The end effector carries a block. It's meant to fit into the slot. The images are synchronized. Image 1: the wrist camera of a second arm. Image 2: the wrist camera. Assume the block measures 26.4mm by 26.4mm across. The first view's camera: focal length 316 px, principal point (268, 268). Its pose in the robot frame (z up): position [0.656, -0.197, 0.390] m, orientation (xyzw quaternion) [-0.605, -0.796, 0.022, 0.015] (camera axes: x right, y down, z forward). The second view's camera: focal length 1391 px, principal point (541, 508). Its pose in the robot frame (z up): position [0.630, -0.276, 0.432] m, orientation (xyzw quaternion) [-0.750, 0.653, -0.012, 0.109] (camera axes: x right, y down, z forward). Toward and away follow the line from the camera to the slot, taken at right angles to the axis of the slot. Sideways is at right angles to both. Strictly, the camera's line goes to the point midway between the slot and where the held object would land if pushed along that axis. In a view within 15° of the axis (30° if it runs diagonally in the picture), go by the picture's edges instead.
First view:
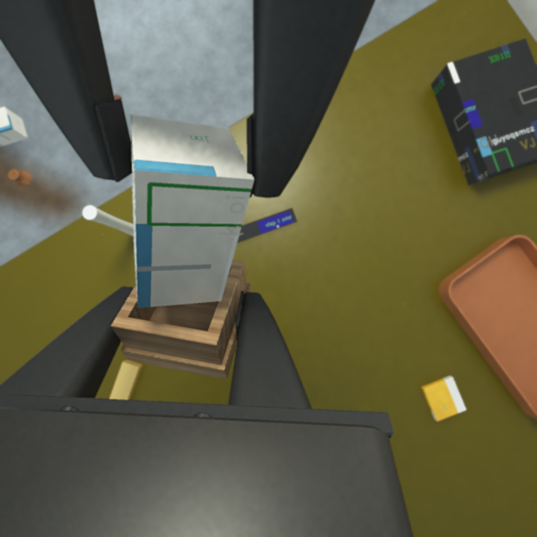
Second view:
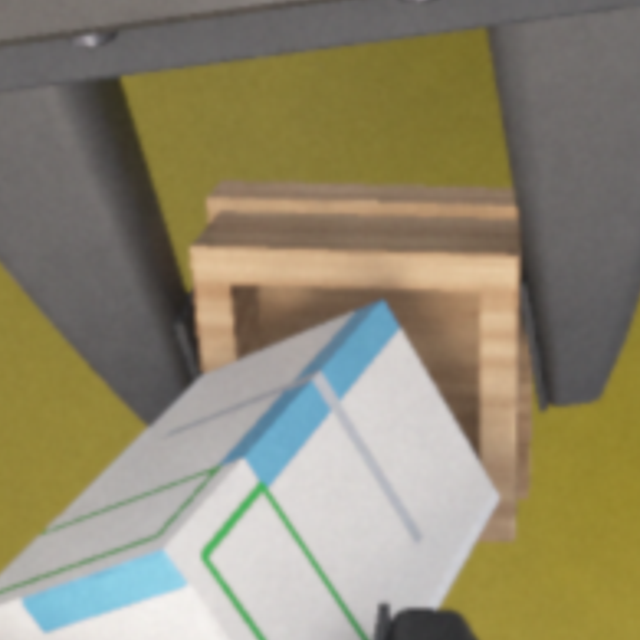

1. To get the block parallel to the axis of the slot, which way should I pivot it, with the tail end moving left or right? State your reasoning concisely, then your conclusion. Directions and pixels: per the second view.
Tip at (351, 434)
30 mm back along its center line: (233, 585)
If it were straight, that would be at (308, 564)
The difference has a component of 65.0 px left
At about 10.43 px/mm, that's 65.0 / 10.43 = 6.2 mm
Its tail end leans asin(6.2 / 30) = 12° that way, so its tip points right
Answer: right
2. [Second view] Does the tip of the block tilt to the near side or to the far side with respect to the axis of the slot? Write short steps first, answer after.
Tip at (351, 434)
30 mm back along its center line: (233, 585)
If it were straight, that would be at (308, 564)
The difference has a component of 49.5 px to the far side
At about 8.71 px/mm, that's 49.5 / 8.71 = 5.7 mm
Its tail end leans asin(5.7 / 30) = 11° that way, so its tip points to the near side
Answer: near side
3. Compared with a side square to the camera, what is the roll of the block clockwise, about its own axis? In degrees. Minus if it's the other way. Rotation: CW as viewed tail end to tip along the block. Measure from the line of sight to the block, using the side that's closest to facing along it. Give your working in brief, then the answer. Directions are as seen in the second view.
Across its tip, its midline runs from (293, 340) to (407, 522)
Square to the camera, that would run from (262, 365) to (439, 501)
So it's rolled about 26° clockwise
Answer: 26
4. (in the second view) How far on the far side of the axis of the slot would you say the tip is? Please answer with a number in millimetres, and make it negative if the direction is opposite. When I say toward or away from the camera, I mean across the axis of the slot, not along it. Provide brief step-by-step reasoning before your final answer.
The second view: tip at (351, 434), slot at (360, 403)
The first view: tip at (176, 275), slot at (182, 290)
Let g be the gap along the axis, d the offset away from the second view's camera, and s the offset to the right in the second view
s ≈ 0.2 mm
In the second view it looks 3.7 mm out along the axis: 0.42 g + 0.91 d = 3.7
In the first view it looks 6.0 mm out along the axis: 0.65 g + 0.44 d + 0.62 s = 6.0
Solving: g = 9.1 mm, d = -0.2 mm
Answer: -0.2
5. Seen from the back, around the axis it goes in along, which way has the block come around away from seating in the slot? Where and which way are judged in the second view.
Counterclockwise
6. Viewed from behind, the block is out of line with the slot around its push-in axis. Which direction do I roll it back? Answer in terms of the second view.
Clockwise
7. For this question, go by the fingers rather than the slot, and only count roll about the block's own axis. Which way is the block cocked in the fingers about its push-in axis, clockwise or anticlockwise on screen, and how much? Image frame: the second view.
anticlockwise, 30°
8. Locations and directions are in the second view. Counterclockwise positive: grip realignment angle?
-30°
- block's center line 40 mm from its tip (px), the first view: (187, 174)
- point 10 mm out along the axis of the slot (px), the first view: (176, 273)
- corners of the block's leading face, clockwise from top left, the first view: (135, 250), (206, 249), (219, 300), (139, 307)
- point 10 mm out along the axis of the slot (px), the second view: (348, 438)
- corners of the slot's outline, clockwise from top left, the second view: (229, 283), (481, 290), (480, 513), (248, 507)
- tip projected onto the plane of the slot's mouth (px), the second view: (362, 402)
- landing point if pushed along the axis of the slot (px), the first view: (182, 290)
